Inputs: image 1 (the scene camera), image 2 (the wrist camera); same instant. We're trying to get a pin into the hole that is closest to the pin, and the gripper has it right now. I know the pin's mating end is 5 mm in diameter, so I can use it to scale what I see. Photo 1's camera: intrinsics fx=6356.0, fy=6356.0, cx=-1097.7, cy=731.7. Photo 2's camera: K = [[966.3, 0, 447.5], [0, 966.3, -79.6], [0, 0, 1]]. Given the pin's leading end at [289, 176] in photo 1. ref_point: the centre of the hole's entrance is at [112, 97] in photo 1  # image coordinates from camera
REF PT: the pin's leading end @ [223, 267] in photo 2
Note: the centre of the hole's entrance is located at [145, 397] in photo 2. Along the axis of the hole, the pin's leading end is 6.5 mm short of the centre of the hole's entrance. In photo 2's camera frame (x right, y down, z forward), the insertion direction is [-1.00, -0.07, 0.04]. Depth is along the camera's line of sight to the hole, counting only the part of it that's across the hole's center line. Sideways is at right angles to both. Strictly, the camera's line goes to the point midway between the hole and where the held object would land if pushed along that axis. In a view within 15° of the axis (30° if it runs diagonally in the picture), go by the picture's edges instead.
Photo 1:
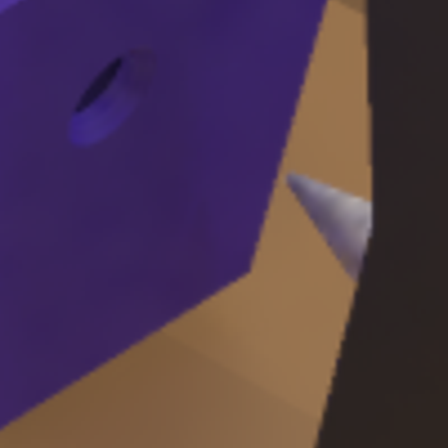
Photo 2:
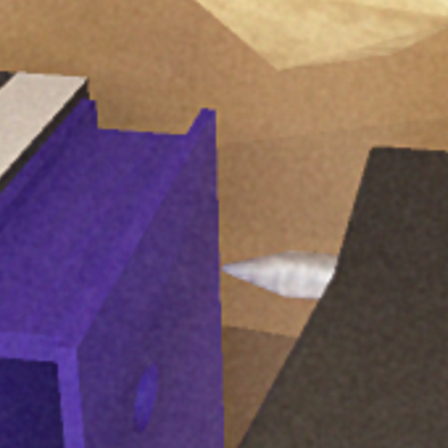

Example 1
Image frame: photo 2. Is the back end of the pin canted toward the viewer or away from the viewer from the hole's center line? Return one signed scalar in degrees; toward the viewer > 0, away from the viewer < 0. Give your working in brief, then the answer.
Leading end at [223, 267]
10 mm back along its center line: [310, 275]
If it were straight, that would be at [310, 275]
The difference has a component of 0.0 px away from the viewer
At about 1.39 px/mm, that's 0.0 / 1.39 = 0.0 mm
Its back end leans asin(0.0 / 10) = 0° that way
Answer: 0
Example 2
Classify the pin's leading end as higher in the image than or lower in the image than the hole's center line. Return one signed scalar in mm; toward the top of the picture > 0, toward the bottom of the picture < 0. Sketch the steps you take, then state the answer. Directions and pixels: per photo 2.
Leading end at [223, 267], hole at [145, 397]
Gap along the axis ≈ 6.5 mm
Pushed straight in, it lands at [167, 263]
Its miss has a component of 135.9 px toward the top of the picture
Scale that way ≈ 9.85 px/mm
Offset = 135.9 / 9.85 = 13.8 mm
Answer: 13.8
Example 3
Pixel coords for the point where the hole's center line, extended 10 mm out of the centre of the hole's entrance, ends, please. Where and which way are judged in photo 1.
[231, 193]
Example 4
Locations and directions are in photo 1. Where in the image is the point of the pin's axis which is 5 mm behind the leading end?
[348, 224]
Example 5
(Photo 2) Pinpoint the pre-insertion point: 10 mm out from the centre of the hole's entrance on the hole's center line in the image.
[236, 405]
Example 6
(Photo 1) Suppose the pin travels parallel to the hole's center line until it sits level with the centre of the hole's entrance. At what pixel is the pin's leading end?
[213, 116]
